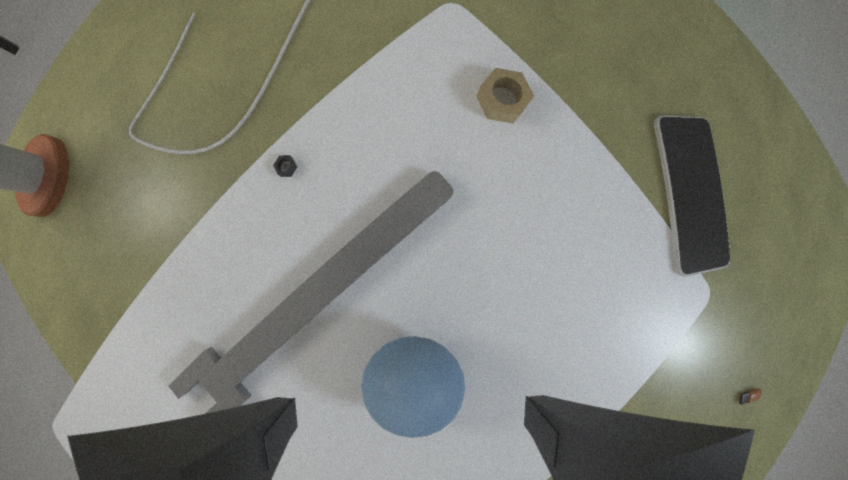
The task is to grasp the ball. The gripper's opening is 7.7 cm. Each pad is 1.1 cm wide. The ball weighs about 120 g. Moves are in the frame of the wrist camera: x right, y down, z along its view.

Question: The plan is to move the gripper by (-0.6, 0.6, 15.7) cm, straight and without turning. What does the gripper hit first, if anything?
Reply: Nothing
